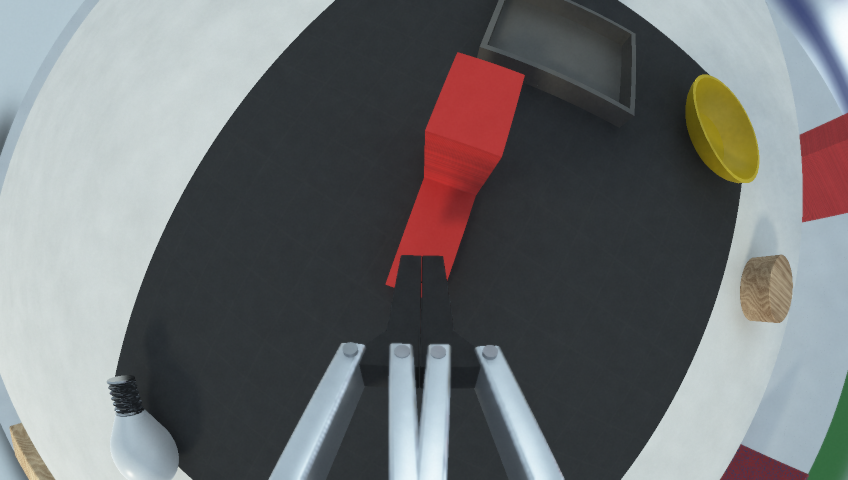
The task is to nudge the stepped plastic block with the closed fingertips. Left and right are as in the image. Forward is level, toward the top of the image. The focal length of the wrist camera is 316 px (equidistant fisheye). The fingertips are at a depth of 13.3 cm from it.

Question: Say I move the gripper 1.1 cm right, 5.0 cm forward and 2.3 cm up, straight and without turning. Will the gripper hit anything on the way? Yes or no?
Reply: Yes
